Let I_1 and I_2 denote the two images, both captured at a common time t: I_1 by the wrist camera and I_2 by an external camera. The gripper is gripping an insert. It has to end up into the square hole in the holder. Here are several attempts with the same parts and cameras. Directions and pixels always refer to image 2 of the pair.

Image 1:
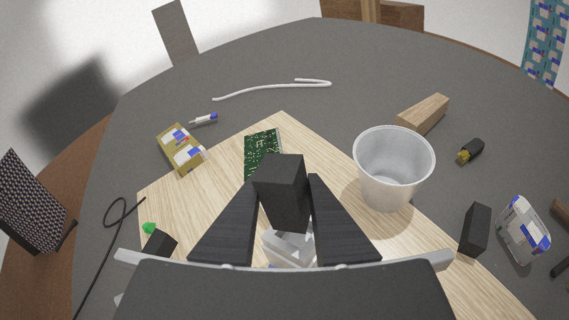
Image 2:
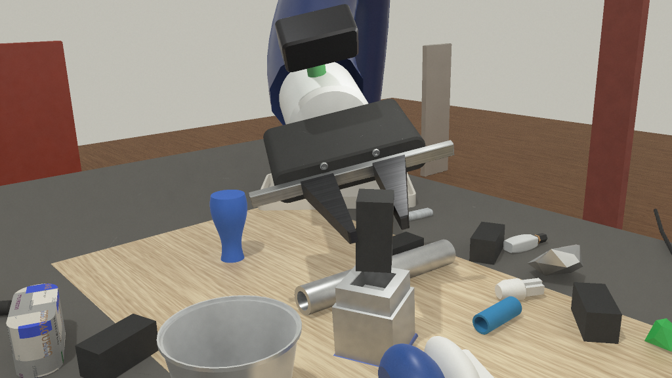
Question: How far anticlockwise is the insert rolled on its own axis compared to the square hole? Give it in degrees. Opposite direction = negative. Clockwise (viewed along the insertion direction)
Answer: +19
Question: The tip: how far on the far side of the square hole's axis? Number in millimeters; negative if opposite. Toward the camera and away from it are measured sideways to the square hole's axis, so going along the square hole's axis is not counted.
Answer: -2
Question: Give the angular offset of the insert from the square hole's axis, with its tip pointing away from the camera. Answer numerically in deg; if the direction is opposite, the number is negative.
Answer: 0
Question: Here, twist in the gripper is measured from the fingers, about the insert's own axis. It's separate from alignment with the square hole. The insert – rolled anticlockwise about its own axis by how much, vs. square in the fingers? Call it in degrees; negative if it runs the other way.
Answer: -16
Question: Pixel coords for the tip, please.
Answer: (374, 263)
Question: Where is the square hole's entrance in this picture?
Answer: (373, 278)

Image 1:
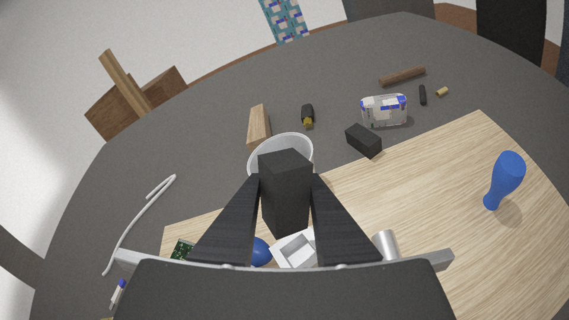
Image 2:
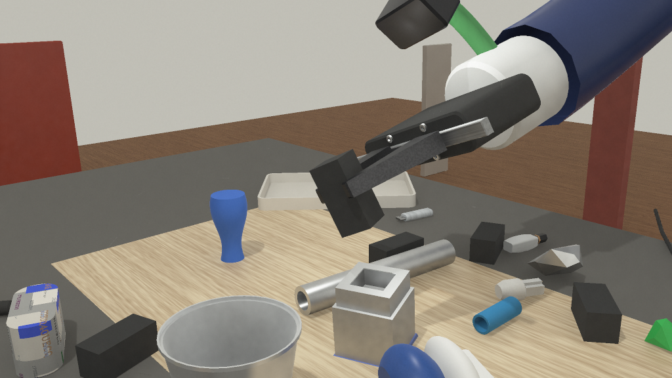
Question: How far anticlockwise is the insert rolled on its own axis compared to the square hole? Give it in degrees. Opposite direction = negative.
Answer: 0
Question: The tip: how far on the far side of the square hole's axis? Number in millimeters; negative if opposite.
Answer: +2
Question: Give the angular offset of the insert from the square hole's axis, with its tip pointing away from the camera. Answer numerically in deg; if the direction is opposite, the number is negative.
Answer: -12
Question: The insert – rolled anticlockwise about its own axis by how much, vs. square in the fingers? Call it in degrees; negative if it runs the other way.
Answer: +27
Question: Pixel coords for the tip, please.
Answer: (363, 226)
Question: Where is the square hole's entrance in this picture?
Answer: (373, 278)

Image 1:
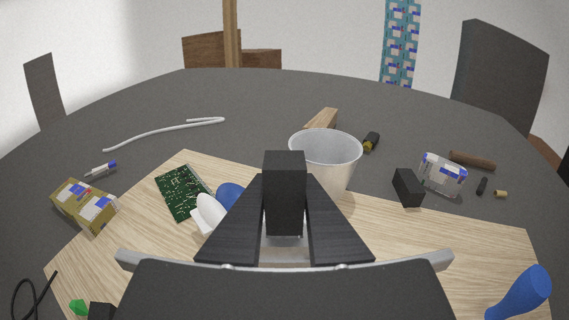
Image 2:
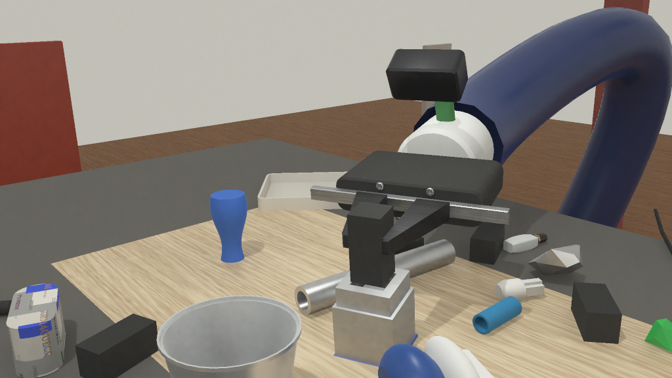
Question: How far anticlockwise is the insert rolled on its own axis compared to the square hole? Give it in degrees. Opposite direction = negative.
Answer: 0
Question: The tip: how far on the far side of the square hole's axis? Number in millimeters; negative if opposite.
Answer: 0
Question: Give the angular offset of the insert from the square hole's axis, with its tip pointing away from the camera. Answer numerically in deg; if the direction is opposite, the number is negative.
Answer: 0
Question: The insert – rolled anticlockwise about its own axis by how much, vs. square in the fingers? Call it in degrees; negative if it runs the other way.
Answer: 0
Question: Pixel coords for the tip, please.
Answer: (373, 276)
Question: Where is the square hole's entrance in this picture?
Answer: (373, 278)

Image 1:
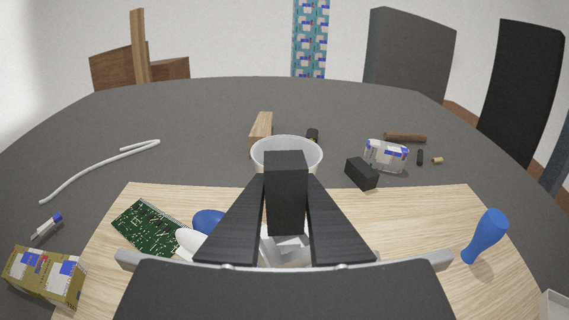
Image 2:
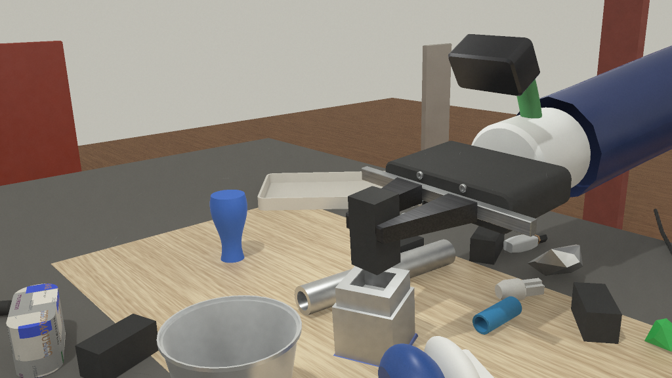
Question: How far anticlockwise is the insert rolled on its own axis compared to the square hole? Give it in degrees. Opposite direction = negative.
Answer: -20
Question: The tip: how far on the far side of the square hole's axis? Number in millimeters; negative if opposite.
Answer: -3
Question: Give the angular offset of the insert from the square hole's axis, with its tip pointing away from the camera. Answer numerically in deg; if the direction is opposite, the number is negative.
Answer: 0
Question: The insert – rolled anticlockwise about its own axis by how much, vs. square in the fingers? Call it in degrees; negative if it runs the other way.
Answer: +4
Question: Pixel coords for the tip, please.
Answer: (376, 263)
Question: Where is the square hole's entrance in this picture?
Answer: (373, 278)

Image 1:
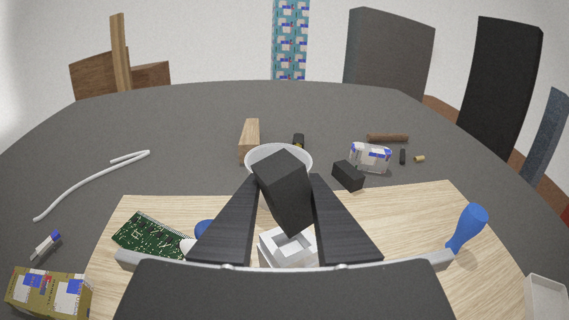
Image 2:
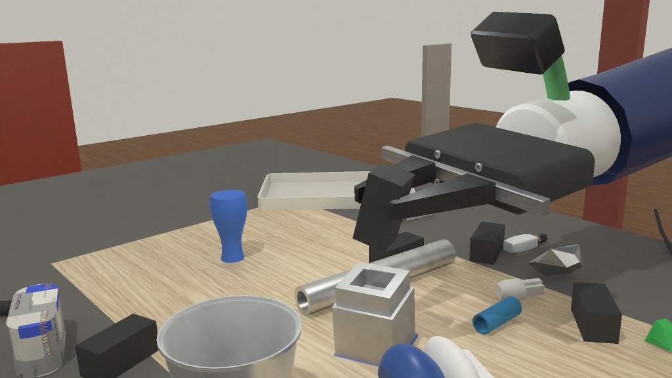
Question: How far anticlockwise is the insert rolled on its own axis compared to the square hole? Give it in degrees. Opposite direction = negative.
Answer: -1
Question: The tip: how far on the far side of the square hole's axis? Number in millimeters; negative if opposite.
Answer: +4
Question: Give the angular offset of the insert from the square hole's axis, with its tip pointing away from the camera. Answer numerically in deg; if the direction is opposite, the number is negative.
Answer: +6
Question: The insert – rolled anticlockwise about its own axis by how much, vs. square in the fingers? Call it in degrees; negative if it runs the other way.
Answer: +30
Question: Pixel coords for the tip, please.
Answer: (375, 238)
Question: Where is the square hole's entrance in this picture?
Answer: (373, 278)

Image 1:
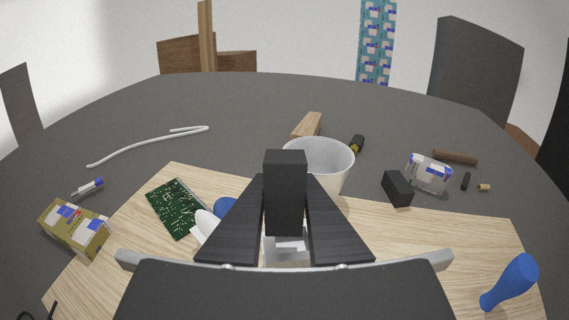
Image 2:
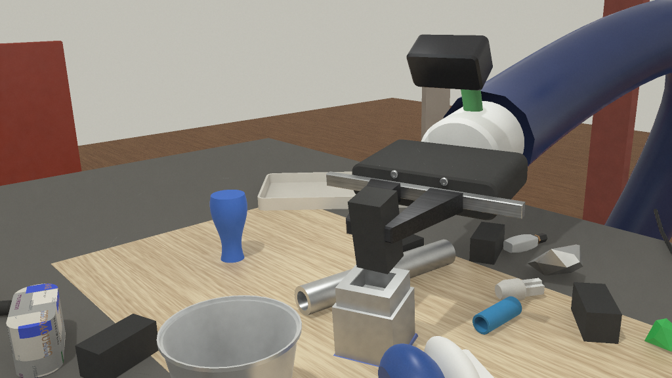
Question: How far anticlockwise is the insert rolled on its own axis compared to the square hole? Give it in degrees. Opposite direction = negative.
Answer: -7
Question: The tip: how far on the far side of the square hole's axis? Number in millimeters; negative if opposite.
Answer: -2
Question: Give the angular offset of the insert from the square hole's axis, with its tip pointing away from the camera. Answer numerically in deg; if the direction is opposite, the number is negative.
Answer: +5
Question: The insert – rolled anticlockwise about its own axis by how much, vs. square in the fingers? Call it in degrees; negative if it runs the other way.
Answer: 0
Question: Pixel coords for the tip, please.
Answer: (380, 261)
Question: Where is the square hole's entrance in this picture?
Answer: (373, 278)
